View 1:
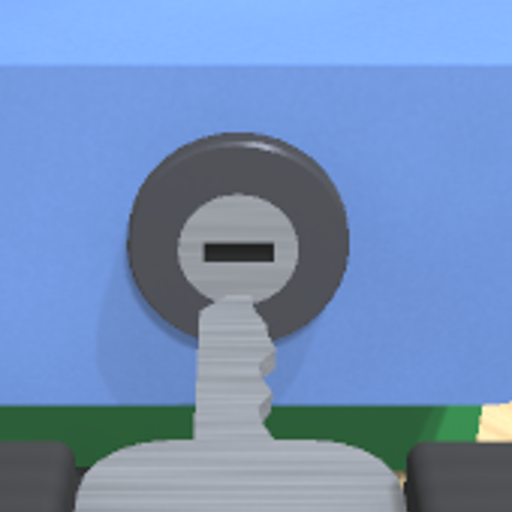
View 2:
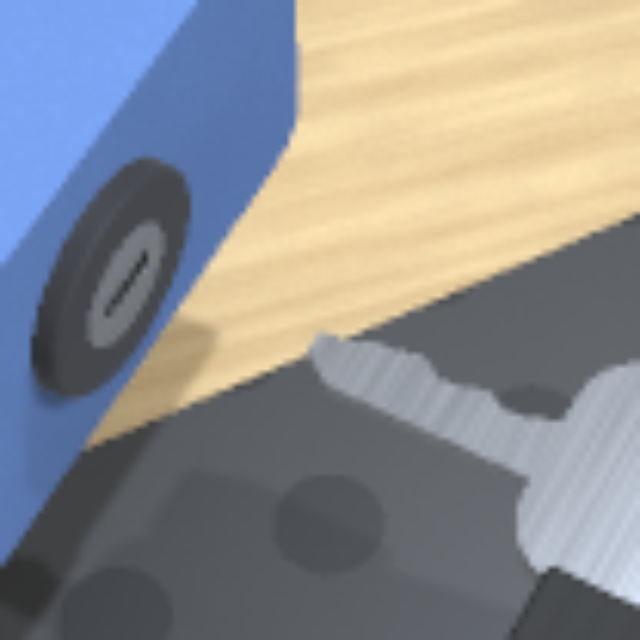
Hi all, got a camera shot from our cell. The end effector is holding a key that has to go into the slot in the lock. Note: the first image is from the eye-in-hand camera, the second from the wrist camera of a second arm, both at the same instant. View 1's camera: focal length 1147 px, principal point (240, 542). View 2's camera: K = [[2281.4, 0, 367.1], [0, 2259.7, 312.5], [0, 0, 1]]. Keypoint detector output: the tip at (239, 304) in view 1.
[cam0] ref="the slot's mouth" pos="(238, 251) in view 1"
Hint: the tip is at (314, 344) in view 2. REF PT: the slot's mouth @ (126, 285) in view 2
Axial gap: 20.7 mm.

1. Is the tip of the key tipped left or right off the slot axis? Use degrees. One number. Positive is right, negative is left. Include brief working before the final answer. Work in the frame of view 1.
Tip at (239, 304)
20 mm back along its center line: (240, 426)
If it were straight, that would be at (239, 428)
The difference has a component of 0.5 px right
At about 12.34 px/mm, that's 0.5 / 12.34 = 0.0 mm
Its back end leans asin(0.0 / 20) = 0° that way
Answer: 0

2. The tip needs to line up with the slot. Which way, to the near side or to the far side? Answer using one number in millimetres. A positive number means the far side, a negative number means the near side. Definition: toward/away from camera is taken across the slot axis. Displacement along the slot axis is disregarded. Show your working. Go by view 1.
View 1: tip at (239, 304), slot at (238, 251)
View 2: tip at (314, 344), slot at (126, 285)
Let g be the gap along the axis, d the offset away from view 1's camera, and s the offset to the right in view 1
s ≈ 0.1 mm
In view 1 it looks 4.8 mm out along the axis: 0.46 g + 0.89 d = 4.8
In view 2 it looks 17.8 mm out along the axis: 0.94 g + 0.31 d + 0.15 s = 17.8
Solving: g = 20.7 mm, d = -5.3 mm
Answer: 5.3
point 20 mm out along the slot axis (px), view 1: (238, 348)
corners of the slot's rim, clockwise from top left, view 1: (202, 241), (273, 241), (273, 261), (203, 261)
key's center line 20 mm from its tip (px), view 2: (509, 433)
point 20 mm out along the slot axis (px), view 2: (308, 370)
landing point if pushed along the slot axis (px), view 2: (121, 255)
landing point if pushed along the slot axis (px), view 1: (239, 206)
